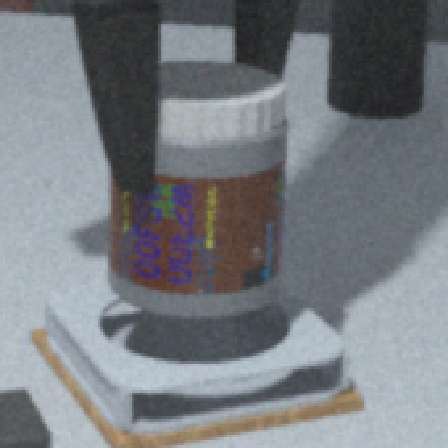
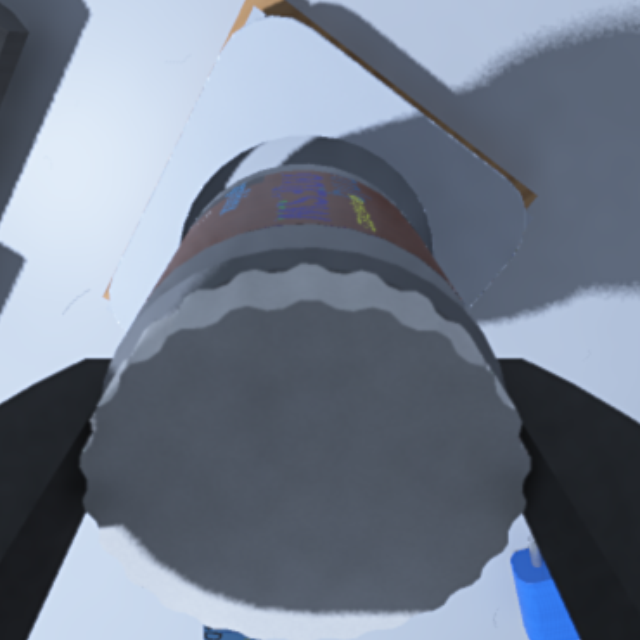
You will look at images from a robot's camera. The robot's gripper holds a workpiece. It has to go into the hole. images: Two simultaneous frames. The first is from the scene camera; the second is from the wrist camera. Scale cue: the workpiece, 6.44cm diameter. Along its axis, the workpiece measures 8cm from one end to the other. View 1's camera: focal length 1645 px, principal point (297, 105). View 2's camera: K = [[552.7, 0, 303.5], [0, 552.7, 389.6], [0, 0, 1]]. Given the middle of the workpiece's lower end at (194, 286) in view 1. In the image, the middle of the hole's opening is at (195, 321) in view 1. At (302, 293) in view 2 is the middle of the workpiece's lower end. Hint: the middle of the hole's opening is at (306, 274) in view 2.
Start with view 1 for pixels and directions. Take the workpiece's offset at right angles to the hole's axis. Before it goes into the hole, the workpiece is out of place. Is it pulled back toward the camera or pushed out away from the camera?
Pulled back

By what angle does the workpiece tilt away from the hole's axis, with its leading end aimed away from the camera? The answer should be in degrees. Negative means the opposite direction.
0
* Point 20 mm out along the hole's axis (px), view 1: (196, 272)
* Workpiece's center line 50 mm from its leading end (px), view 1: (198, 159)
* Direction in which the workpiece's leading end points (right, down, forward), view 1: [-0.05, 0.96, 0.28]
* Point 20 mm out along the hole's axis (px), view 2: (307, 301)
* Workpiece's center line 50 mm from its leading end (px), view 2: (303, 394)
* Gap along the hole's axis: 15.0 mm
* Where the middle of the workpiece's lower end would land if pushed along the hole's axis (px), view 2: (302, 274)
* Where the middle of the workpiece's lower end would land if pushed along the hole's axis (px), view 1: (193, 322)
